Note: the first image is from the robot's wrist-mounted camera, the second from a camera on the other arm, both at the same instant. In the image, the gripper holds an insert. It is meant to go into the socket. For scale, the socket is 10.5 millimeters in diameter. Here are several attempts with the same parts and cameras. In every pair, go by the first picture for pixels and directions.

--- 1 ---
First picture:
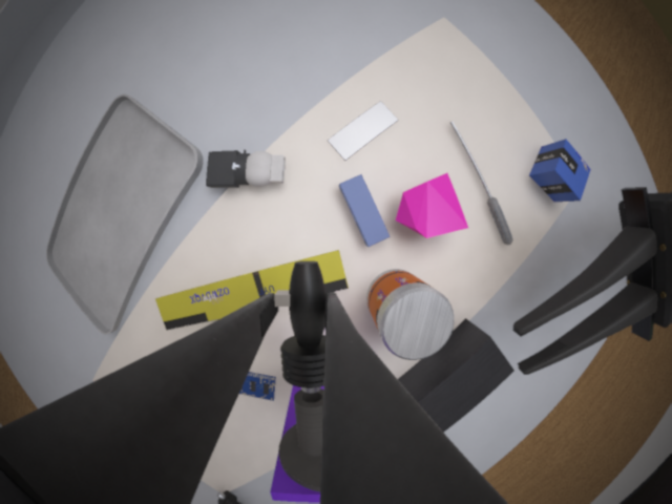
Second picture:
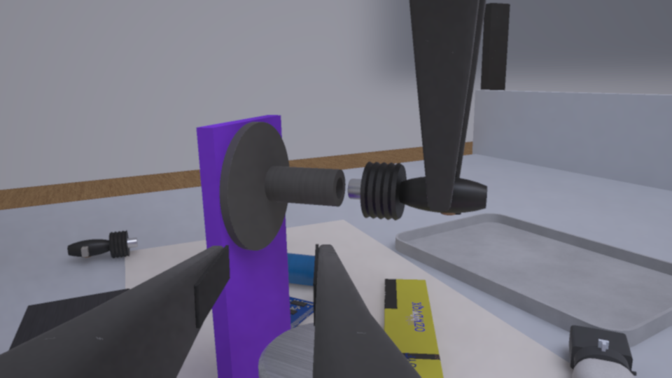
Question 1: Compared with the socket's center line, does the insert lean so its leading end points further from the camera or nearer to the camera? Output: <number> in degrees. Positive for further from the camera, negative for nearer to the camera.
0.0
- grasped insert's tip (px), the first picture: (311, 387)
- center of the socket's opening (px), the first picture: (311, 396)
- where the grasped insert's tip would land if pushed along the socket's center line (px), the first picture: (311, 396)
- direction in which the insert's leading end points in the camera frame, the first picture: [0.01, 0.99, 0.14]
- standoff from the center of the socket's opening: 6 mm

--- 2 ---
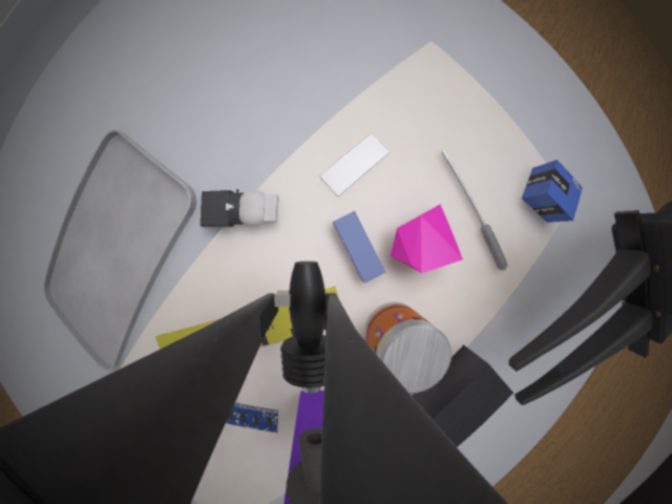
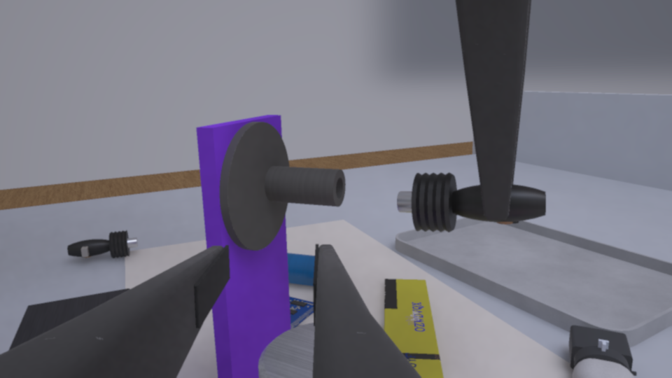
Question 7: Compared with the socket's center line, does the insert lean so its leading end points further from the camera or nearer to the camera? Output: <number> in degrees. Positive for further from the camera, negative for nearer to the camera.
4.1
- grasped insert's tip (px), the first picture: (311, 387)
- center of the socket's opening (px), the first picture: (315, 438)
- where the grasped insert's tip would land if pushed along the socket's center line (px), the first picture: (315, 433)
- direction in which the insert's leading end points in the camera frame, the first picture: [0.01, 0.99, 0.14]
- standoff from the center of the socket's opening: 30 mm

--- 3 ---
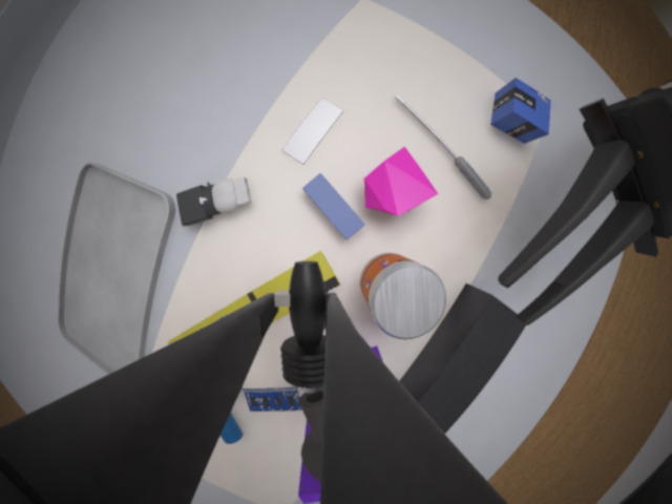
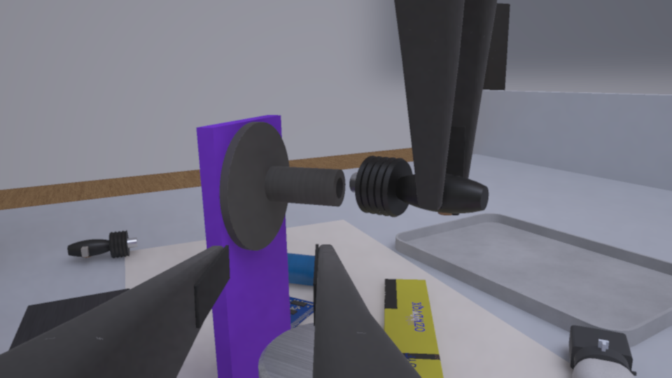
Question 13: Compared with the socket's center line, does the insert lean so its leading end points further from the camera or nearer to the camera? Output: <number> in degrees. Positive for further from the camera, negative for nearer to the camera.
4.5
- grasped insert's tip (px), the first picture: (311, 387)
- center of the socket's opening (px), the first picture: (315, 396)
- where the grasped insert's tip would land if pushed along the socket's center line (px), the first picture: (316, 400)
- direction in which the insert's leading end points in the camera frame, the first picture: [0.01, 0.99, 0.14]
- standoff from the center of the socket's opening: 8 mm

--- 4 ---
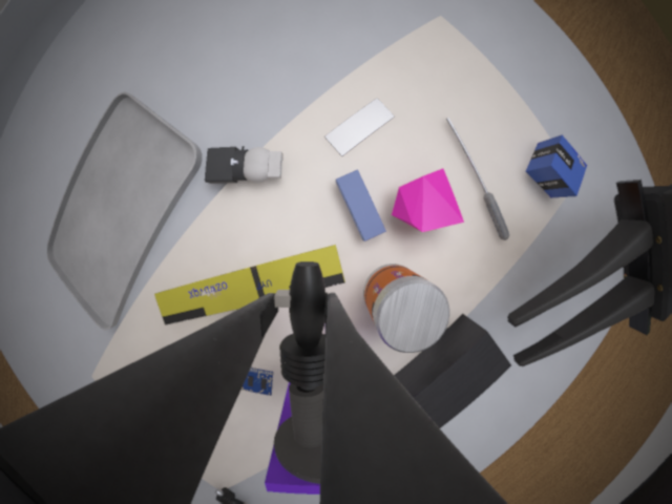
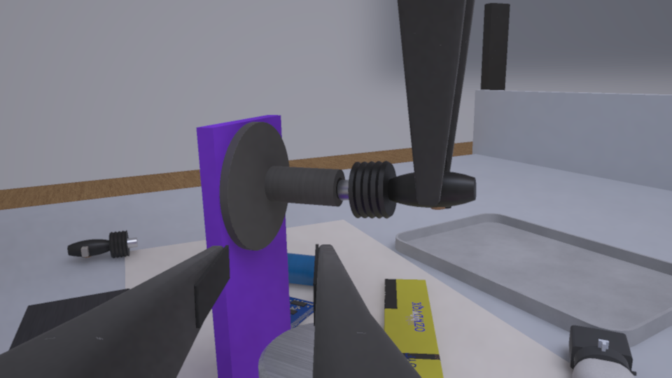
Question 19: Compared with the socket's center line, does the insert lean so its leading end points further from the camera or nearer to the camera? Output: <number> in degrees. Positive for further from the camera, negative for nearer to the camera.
4.7
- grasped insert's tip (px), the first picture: (308, 384)
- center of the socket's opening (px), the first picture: (306, 386)
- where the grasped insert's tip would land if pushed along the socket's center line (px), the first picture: (308, 386)
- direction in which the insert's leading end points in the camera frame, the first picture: [-0.03, 0.98, 0.21]
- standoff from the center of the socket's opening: 1 mm
